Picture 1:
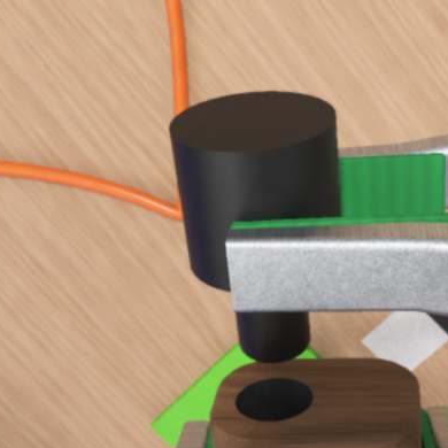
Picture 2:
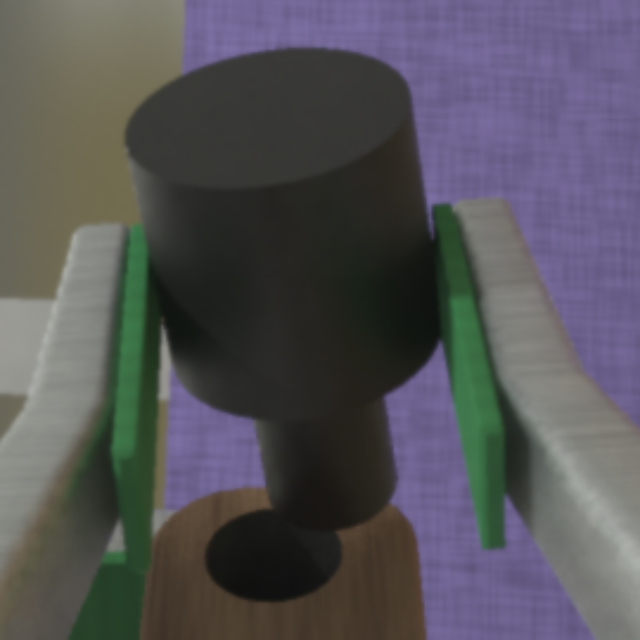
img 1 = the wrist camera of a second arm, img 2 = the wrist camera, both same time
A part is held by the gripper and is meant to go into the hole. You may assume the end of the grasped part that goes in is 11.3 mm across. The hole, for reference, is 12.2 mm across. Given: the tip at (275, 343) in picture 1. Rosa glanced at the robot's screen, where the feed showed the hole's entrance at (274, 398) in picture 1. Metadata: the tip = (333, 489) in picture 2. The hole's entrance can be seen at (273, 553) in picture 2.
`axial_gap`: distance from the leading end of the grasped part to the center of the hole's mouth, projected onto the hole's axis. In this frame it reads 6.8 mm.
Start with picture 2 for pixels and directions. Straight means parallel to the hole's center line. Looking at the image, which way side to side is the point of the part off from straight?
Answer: Right

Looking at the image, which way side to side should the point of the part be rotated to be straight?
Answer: Left
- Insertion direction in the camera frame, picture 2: [0.08, 0.91, 0.40]

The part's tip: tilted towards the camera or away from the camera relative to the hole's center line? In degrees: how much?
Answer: 0 degrees
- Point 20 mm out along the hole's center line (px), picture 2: (257, 364)
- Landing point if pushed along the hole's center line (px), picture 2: (337, 551)

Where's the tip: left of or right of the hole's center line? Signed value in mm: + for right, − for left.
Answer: +5.6

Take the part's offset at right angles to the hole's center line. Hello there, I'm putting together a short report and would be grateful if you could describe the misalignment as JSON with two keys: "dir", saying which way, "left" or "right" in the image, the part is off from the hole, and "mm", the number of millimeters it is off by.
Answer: {"dir": "right", "mm": 5.6}
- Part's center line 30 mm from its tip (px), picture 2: (280, 189)

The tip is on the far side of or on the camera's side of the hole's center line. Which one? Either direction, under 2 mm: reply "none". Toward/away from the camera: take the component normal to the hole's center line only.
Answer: none
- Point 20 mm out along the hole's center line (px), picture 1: (263, 283)
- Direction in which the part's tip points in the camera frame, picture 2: [0.16, 0.90, 0.40]
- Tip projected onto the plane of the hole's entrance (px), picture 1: (278, 379)
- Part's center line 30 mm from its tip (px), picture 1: (257, 166)
